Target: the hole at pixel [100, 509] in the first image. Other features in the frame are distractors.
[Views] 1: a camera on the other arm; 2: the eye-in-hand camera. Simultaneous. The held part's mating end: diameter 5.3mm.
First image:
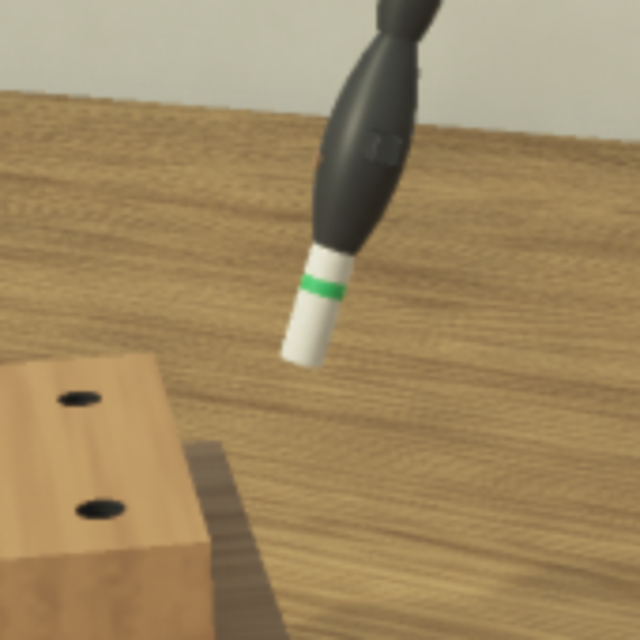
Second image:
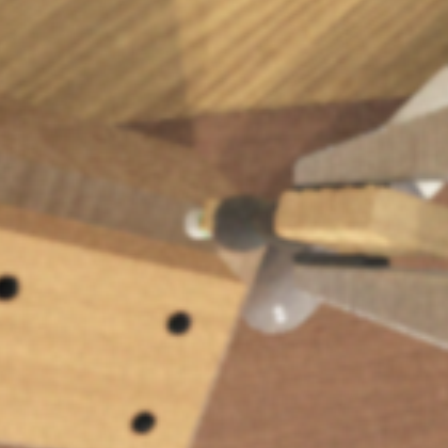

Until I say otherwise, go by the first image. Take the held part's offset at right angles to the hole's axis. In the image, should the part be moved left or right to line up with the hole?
Left

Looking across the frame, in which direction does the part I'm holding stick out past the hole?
To the right.

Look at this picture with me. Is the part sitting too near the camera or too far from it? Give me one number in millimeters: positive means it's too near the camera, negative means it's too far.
-12 mm

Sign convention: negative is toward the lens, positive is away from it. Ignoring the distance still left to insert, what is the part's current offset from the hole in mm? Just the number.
12

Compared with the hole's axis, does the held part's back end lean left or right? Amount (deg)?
18° right

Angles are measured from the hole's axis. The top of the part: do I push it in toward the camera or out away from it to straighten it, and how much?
In toward the camera, 8 degrees

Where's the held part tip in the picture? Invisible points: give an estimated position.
(301, 361)

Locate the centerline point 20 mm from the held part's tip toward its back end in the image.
(349, 199)

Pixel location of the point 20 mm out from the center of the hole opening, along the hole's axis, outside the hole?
(89, 348)

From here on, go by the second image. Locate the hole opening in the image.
(178, 323)

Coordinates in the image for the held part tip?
(197, 223)

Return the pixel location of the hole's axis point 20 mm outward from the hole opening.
(207, 364)

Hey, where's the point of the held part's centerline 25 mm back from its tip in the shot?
(240, 223)

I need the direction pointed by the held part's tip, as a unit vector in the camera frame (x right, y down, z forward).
[-0.37, 0.00, 0.93]

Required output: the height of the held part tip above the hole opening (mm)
13

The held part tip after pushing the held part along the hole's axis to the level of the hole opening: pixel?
(178, 201)

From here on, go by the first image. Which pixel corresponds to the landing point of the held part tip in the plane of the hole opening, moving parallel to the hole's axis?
(303, 462)
